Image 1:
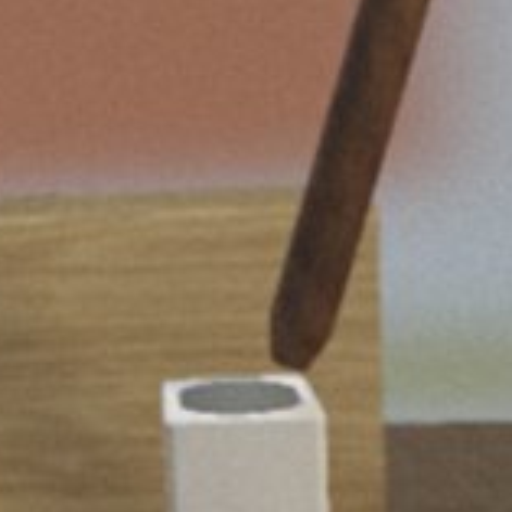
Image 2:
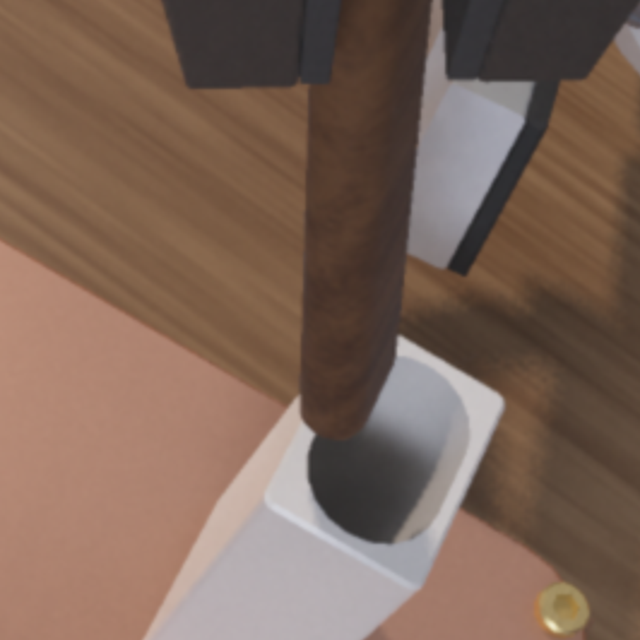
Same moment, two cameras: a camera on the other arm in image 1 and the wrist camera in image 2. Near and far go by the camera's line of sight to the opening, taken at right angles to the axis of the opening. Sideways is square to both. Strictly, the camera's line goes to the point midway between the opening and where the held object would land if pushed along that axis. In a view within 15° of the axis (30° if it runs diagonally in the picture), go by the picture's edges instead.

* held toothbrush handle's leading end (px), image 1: [288, 364]
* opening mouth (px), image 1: [238, 396]
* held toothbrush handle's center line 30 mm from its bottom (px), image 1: [373, 73]
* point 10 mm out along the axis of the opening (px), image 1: [234, 299]
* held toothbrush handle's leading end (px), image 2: [346, 405]
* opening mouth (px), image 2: [389, 447]
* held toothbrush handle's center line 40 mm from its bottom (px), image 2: [366, 99]
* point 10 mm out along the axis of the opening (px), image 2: [431, 400]
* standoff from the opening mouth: 0.30 cm
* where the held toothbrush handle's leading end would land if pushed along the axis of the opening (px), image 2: [335, 420]
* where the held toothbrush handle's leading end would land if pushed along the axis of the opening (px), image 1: [289, 393]
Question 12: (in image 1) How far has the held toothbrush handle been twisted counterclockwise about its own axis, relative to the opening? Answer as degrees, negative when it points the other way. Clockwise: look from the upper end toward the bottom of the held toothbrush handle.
1
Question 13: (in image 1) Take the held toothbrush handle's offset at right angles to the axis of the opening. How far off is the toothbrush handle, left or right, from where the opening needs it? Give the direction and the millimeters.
5.2 mm right
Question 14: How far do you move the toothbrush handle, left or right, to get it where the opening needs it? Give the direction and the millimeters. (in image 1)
5.2 mm left
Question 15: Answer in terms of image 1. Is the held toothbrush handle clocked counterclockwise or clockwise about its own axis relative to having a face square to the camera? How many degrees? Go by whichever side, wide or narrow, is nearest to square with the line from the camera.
counterclockwise, 9°
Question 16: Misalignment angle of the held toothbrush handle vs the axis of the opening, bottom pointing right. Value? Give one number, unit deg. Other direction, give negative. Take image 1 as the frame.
-18
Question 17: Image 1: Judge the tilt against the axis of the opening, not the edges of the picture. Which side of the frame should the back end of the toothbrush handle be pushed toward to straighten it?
Left
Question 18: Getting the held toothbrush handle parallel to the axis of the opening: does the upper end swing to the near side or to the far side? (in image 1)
near side
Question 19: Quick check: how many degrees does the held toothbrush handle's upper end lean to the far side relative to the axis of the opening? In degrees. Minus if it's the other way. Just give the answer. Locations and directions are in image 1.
2
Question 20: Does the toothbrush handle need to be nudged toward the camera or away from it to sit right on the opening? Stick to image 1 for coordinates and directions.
Toward it
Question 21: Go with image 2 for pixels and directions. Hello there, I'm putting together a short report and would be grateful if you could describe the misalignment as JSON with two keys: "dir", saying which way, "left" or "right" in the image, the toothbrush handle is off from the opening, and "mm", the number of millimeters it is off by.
{"dir": "left", "mm": 5.0}
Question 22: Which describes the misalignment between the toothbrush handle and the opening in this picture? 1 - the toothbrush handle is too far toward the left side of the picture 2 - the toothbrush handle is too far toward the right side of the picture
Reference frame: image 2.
1
